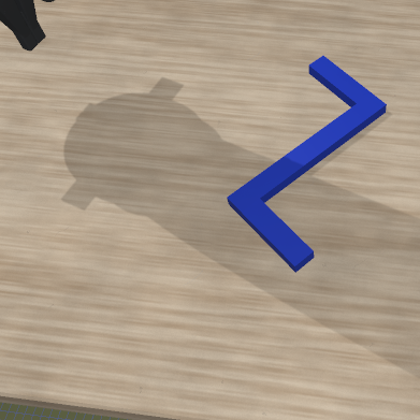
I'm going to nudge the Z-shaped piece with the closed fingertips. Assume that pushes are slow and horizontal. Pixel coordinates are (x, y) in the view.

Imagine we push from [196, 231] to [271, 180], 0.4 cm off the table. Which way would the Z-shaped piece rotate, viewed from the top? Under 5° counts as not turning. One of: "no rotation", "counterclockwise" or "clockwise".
no rotation
